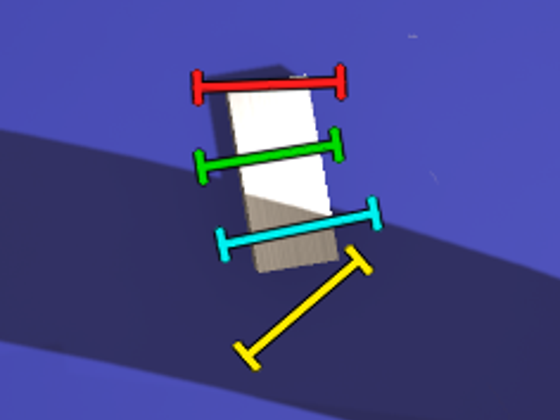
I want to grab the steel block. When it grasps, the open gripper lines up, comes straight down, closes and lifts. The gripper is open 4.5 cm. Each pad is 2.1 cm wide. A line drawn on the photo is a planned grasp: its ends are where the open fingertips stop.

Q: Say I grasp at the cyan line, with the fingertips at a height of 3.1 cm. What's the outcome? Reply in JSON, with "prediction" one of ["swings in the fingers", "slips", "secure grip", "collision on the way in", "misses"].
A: {"prediction": "misses"}
